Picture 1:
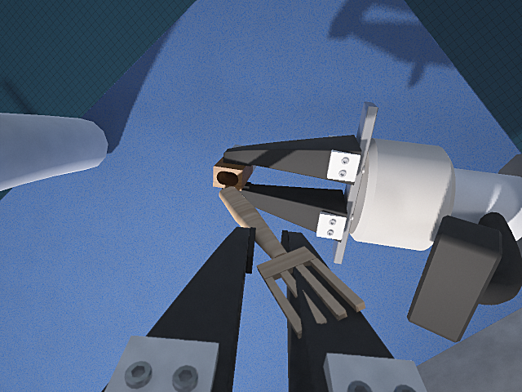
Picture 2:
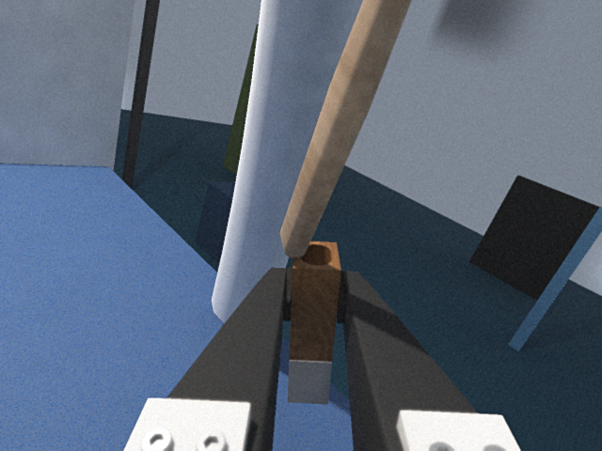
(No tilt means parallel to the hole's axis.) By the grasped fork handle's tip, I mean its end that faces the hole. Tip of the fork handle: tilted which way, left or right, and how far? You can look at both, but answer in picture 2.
13° to the left
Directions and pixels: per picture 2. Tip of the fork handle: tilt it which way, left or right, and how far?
13° to the right
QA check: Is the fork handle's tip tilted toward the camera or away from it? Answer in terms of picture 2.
The tip is tilted 26° away from the camera.
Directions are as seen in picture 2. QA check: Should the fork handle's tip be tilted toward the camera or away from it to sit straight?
The tip should be tilted 26° toward the camera.
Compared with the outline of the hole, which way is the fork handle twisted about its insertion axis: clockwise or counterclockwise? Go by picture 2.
It's twisted counterclockwise.
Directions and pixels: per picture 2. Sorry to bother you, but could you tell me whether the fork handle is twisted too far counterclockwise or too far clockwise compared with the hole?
Counterclockwise
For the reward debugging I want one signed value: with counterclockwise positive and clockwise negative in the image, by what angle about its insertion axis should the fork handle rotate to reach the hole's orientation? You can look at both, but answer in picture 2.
-21°
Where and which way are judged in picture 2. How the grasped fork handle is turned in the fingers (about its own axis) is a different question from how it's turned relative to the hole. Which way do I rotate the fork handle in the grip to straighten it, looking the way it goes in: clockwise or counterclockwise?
clockwise
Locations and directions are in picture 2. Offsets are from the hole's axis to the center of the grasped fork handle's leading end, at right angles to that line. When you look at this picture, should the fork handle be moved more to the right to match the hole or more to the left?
right
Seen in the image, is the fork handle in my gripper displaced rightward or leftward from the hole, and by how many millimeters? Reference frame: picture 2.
Leftward, 9 mm
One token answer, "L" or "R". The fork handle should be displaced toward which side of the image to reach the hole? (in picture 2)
R
